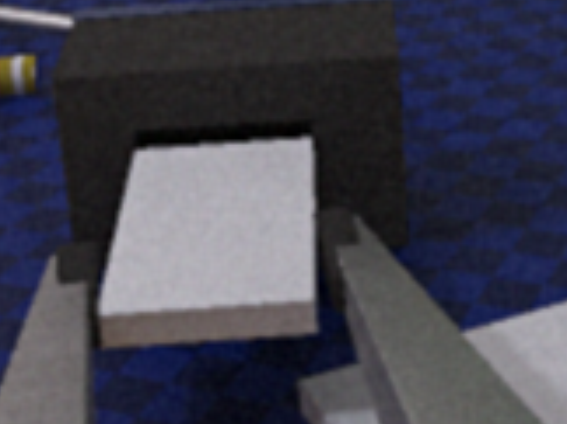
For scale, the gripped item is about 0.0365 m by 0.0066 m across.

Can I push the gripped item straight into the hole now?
Yes. It's lined up and straight, so push it straight in.
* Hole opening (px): [225, 143]
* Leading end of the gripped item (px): [225, 158]
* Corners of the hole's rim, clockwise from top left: [135, 133], [312, 121], [315, 154], [139, 166]
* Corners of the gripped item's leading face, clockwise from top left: [135, 150], [311, 138], [313, 166], [139, 178]
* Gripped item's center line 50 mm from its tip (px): [212, 278]
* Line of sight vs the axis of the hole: 24 deg
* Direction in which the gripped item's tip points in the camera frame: [-0.03, -0.30, 0.95]
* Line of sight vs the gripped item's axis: 25 deg
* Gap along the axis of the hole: 6.9 mm
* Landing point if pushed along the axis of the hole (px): [226, 144]
